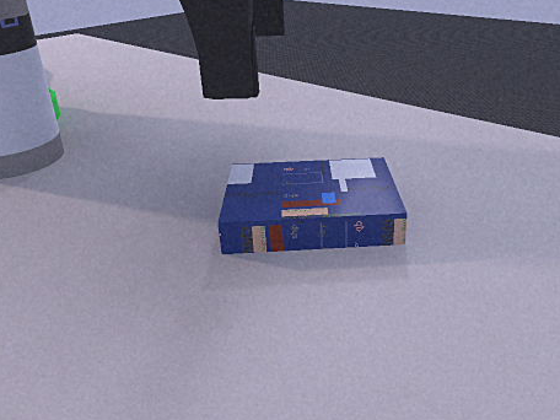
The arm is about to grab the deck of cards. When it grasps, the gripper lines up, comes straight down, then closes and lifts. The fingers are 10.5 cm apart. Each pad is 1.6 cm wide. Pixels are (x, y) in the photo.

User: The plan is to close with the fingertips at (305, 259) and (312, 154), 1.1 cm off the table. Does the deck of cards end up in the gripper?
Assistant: Yes
